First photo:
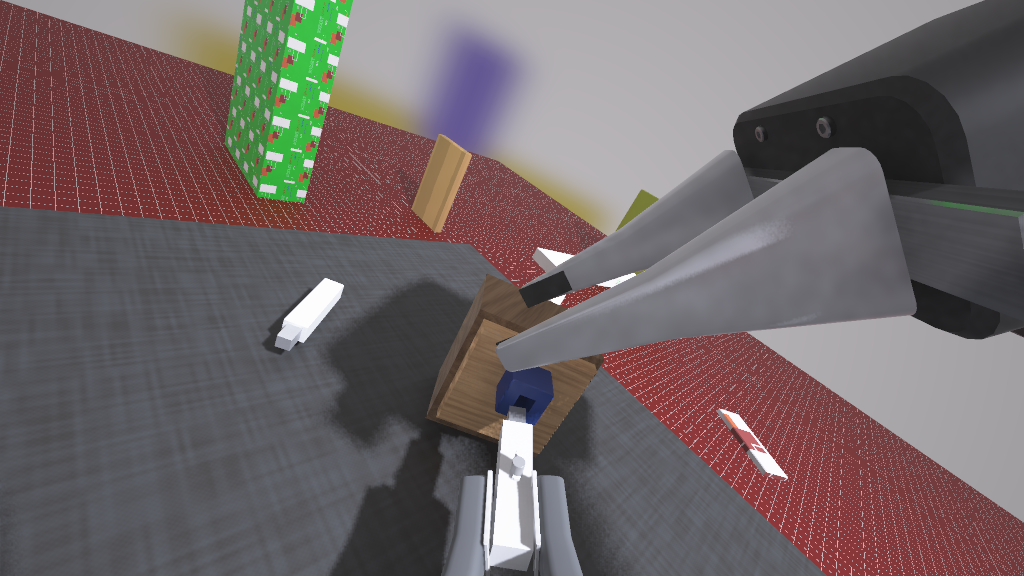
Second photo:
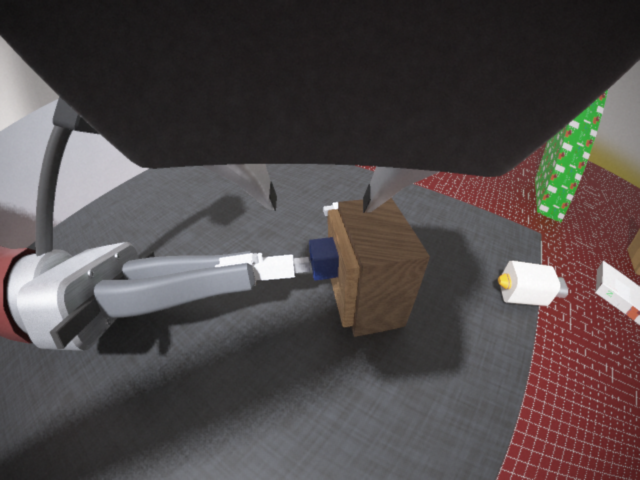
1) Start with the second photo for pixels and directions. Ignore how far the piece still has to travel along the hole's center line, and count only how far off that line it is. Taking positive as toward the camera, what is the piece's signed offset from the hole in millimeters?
-3.7 mm
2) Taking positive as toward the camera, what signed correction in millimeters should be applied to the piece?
+3.7 mm
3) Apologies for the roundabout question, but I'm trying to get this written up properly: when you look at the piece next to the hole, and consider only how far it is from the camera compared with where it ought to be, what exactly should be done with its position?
Move it closer to the camera
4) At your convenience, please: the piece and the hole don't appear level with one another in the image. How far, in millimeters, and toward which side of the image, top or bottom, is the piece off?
Toward the bottom, 2.0 mm
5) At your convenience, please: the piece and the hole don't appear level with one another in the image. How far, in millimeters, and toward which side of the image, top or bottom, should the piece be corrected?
Toward the top, 2.0 mm
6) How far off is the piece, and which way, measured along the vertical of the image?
2.0 mm toward the bottom
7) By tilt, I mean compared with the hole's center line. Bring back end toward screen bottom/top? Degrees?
Toward screen bottom, 2°
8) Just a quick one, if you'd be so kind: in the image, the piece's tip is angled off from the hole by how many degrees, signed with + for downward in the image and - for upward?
+2°
